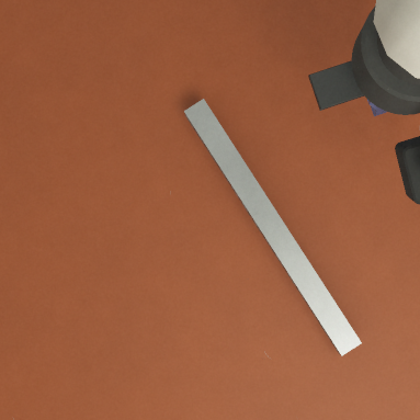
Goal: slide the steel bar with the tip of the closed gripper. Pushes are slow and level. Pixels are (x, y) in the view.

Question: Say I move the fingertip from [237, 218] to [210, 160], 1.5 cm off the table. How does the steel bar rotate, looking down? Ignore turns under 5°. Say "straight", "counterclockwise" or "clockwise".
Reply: straight
